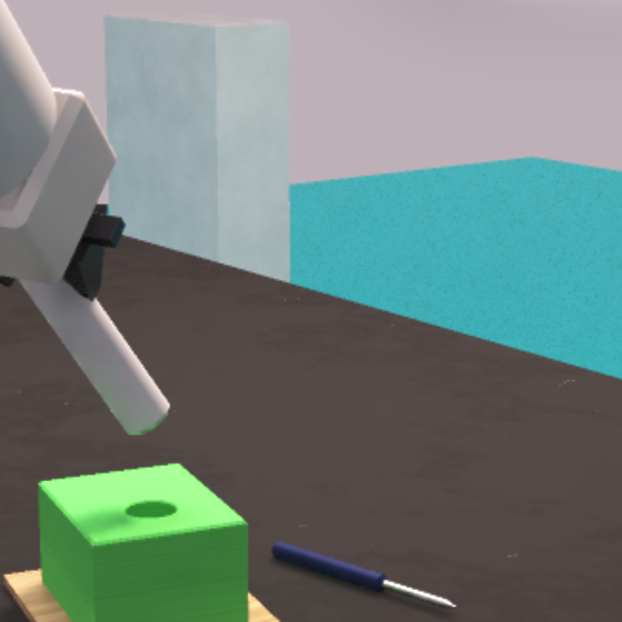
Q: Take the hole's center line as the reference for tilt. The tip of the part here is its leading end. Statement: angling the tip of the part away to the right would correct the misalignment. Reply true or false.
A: false
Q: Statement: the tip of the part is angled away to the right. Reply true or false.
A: true
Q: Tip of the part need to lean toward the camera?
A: Yes
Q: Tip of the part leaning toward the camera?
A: No
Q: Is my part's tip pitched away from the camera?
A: Yes.
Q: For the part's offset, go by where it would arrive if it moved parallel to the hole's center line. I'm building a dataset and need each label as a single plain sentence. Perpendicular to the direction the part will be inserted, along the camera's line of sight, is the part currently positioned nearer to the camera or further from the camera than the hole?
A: It is positioned further from the camera.
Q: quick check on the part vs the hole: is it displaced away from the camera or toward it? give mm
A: away from the camera, 12 mm
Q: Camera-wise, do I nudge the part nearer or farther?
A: nearer
